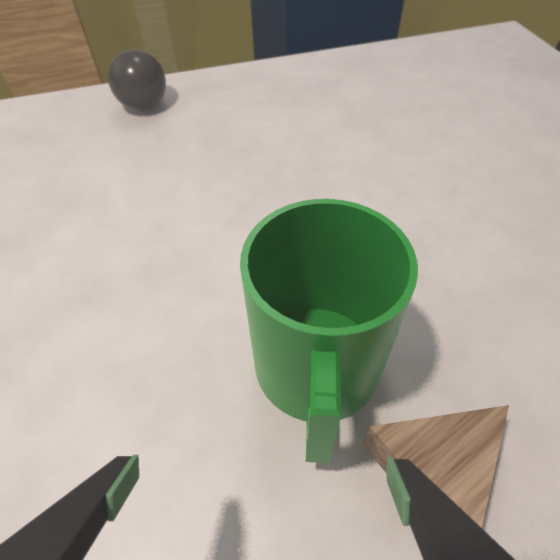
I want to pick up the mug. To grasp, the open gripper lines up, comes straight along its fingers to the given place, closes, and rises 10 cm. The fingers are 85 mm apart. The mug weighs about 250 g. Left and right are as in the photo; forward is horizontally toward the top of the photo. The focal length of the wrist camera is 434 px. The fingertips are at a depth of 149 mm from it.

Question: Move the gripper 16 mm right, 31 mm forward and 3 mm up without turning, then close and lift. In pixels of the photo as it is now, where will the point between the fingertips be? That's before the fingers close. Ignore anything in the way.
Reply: (304, 377)

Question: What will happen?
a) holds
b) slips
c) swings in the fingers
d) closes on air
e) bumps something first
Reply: d

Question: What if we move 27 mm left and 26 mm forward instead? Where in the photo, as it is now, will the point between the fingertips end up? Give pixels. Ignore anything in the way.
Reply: (193, 396)

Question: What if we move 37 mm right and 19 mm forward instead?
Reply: (364, 413)

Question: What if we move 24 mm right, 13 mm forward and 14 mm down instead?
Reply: (327, 441)

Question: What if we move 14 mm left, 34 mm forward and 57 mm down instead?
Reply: (242, 424)
